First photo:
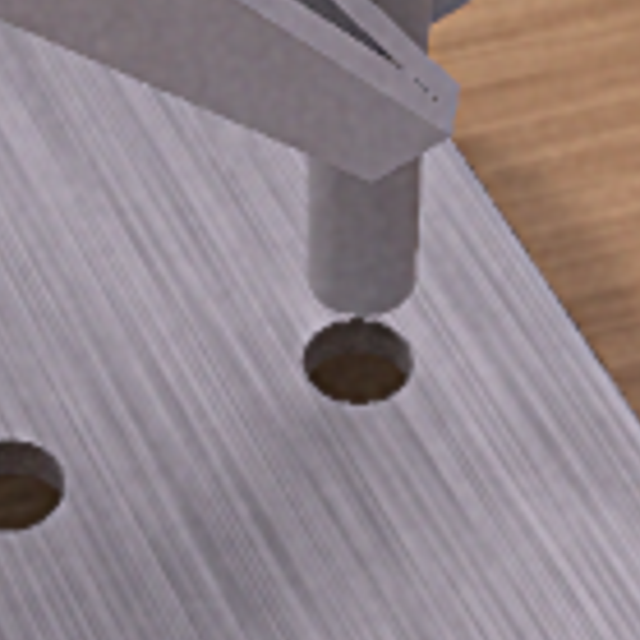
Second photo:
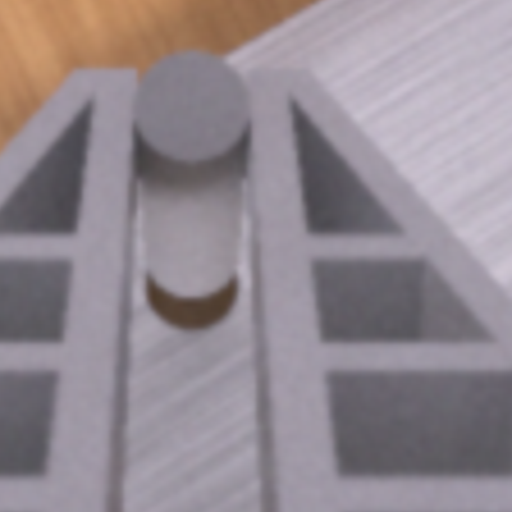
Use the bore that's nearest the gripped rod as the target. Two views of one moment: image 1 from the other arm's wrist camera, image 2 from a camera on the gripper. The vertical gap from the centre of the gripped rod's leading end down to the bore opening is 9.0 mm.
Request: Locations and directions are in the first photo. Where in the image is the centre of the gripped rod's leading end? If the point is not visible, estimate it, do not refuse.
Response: x=361, y=274

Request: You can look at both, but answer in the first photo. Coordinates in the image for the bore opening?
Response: x=358, y=361

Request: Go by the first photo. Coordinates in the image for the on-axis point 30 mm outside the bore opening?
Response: x=368, y=44

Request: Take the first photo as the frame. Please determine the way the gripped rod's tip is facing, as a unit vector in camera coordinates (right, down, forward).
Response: [-0.08, 0.62, 0.78]

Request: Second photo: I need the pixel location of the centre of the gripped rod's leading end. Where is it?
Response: x=191, y=250

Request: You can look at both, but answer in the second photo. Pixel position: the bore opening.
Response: x=191, y=284

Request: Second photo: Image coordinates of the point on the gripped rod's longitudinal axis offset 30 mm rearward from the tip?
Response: x=191, y=108

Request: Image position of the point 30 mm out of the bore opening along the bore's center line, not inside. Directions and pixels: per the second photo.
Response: x=191, y=157

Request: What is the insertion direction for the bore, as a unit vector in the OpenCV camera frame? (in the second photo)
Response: [0.00, 0.36, 0.93]

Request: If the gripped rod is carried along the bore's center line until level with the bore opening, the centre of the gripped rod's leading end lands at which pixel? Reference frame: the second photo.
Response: x=191, y=283

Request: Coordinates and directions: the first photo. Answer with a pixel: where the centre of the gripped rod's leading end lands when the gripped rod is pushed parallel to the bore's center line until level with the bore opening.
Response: x=358, y=361

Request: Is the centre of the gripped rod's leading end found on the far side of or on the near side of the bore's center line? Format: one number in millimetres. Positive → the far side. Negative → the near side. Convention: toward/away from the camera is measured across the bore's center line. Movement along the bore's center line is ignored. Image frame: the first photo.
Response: 0
